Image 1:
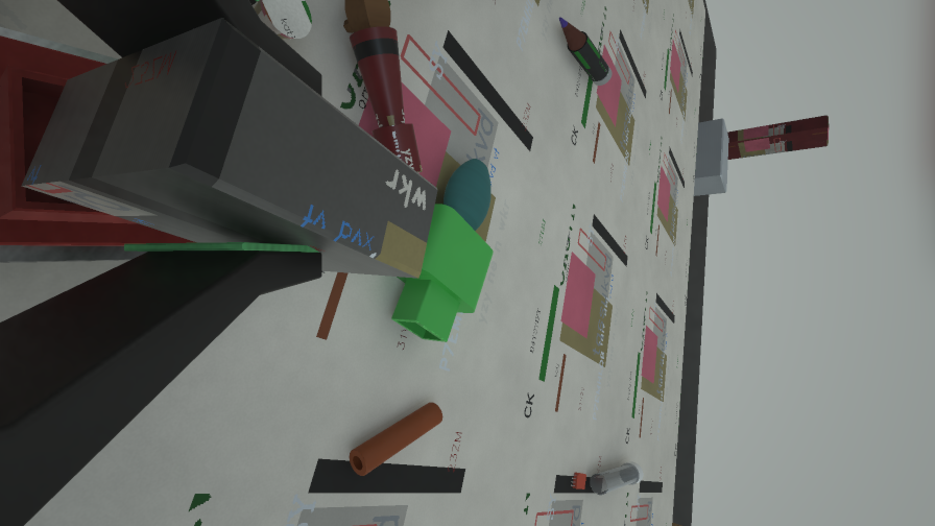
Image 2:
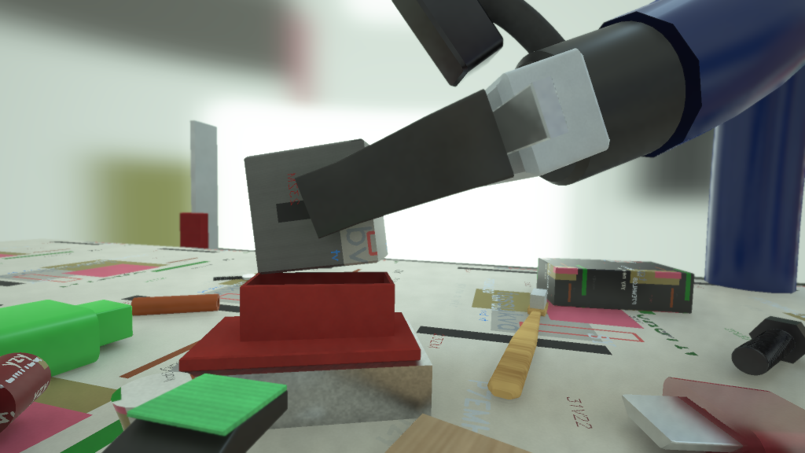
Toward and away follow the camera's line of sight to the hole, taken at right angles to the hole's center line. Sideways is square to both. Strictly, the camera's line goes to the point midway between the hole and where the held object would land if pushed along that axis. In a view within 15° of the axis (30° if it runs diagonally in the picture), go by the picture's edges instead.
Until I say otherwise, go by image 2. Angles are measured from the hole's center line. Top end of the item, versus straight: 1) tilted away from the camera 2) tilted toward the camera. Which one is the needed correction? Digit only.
2
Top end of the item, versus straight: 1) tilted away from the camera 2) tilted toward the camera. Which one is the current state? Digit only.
1
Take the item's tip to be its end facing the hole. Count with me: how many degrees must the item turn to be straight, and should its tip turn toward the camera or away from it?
4 degrees, away from the camera.
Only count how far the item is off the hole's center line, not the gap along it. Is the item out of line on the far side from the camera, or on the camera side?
On the far side from the camera, 7.1 mm.
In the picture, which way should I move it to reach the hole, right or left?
left
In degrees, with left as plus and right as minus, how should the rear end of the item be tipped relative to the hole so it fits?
-7°
